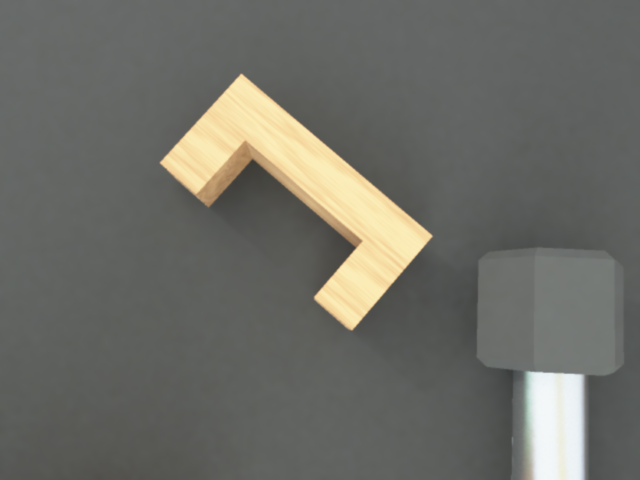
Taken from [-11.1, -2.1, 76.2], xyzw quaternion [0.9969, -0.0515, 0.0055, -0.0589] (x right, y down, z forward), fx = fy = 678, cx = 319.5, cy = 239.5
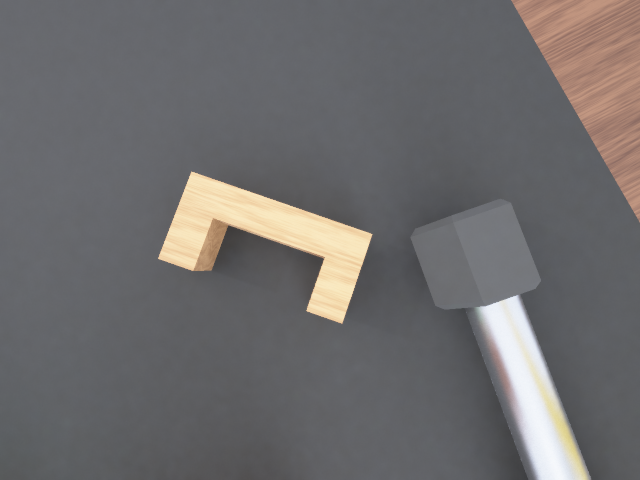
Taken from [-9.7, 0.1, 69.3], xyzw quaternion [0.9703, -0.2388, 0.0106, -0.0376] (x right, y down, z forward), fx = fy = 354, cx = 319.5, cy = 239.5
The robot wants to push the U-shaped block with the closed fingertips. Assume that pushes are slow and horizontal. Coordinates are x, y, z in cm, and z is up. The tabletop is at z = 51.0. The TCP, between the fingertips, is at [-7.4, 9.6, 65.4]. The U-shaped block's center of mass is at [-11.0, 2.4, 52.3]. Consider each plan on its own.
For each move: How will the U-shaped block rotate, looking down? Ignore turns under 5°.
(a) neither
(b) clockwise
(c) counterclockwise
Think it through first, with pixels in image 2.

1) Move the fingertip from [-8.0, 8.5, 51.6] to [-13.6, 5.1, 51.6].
Center of mass: [273, 238]
Path: [273, 107] to [205, 214]
Looking along the push, its line passes 3.7 cm right of the center of mass.
Pushing on the right turns it counterclockwise.
Answer: c

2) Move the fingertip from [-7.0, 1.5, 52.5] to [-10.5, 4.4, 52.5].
Center of mass: [273, 238]
Path: [356, 215] to [263, 196]
Looking along the push, its line passes 1.9 cm right of the center of mass.
The fingertip meets that side 82° from head-on, so it slides along it, and the force ends up near the center of mass.
Answer: a
